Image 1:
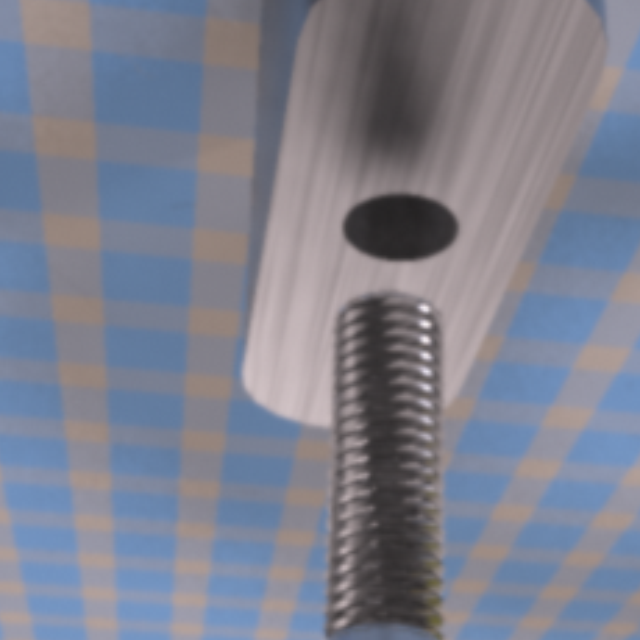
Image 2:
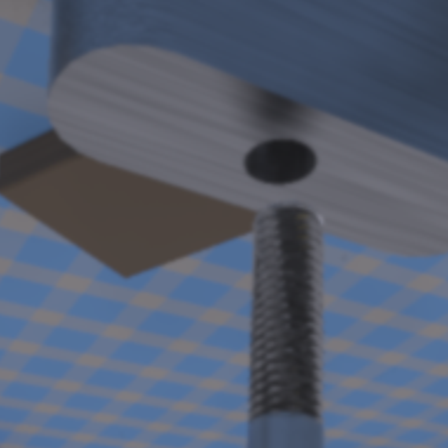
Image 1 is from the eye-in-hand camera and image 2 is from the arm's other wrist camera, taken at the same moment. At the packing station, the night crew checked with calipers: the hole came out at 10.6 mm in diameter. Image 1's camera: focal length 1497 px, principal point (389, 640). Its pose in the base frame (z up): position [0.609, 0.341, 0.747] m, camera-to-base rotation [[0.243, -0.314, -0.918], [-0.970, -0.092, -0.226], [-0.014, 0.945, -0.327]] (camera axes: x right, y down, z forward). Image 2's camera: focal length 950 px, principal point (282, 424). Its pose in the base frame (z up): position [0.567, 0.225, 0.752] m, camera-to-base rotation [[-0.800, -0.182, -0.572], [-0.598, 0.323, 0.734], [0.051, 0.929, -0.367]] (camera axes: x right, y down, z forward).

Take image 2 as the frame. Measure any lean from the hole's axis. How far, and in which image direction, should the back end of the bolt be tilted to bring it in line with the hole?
4° to the right
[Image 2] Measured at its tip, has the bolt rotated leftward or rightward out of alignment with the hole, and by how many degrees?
Rightward, 4°
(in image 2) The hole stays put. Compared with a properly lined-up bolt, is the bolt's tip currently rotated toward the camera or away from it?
The tip is rotated 2° away from the camera.
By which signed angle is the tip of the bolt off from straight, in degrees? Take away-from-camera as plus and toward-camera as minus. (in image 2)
+2°
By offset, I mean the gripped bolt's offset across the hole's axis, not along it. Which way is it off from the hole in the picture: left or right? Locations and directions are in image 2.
Right
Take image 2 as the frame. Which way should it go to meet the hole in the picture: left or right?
Left
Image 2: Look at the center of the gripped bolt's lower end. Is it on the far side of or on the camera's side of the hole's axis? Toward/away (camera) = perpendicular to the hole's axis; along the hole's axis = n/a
Far side
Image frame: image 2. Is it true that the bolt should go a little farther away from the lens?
No
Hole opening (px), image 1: (400, 228)
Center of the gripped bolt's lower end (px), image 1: (389, 321)
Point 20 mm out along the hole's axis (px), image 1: (397, 428)
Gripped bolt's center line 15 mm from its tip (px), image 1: (386, 469)
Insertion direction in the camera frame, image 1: [0.01, -0.95, 0.33]
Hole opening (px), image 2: (280, 162)
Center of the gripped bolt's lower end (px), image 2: (288, 220)
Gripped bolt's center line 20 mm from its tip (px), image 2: (286, 347)
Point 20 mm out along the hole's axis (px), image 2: (287, 285)
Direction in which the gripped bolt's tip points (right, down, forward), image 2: [0.01, -0.92, 0.39]
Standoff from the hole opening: 8.9 mm
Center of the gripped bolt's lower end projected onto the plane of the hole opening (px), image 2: (285, 167)
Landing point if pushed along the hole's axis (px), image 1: (390, 236)
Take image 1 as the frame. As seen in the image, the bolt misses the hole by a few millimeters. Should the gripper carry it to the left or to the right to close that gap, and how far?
To the right, 0.9 mm
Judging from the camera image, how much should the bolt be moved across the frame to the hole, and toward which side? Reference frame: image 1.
0.9 mm toward the right
